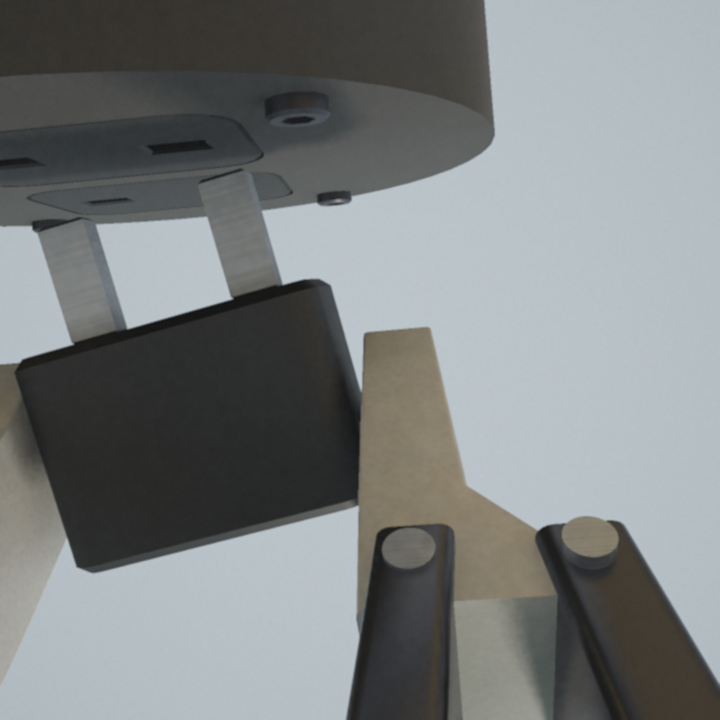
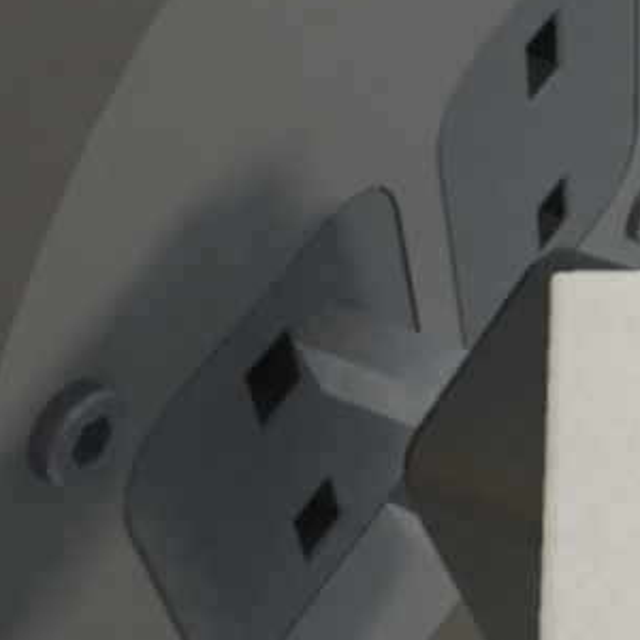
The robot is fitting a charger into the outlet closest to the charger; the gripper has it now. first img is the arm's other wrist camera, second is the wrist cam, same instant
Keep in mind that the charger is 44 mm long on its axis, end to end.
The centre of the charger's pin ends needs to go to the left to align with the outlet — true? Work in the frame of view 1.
Yes
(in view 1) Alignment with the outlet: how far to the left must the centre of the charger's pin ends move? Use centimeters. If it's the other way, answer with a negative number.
0.6
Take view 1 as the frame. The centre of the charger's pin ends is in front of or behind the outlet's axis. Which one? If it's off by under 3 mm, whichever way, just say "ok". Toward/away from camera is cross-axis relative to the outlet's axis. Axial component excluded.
ok
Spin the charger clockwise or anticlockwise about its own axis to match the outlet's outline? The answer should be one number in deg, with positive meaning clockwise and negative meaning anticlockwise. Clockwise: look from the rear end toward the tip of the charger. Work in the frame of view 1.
3
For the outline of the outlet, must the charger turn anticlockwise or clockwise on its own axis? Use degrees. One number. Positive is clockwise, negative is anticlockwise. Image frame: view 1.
3
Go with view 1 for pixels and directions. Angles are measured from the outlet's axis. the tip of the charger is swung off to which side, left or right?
left
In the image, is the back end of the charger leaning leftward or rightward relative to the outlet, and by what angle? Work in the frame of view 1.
Rightward, 10°
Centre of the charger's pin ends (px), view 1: (143, 199)
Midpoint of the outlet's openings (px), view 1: (91, 156)
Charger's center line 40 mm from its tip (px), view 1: (231, 491)
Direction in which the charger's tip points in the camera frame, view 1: [-0.27, -0.96, -0.08]
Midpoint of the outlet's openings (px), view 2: (300, 452)
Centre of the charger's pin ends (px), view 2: (365, 427)
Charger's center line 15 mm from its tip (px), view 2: (526, 490)
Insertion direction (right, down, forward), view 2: [-0.87, -0.40, 0.28]
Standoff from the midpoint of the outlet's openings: 0.6 cm
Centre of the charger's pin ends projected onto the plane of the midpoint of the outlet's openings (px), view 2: (306, 396)
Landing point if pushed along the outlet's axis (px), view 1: (138, 155)
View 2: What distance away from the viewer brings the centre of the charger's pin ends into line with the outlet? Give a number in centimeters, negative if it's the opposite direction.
0.4
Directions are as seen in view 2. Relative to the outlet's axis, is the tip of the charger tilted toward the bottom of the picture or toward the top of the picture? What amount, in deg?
Down, 5 degrees
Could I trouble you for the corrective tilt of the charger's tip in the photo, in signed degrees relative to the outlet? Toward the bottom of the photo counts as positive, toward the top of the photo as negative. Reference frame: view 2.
-5°
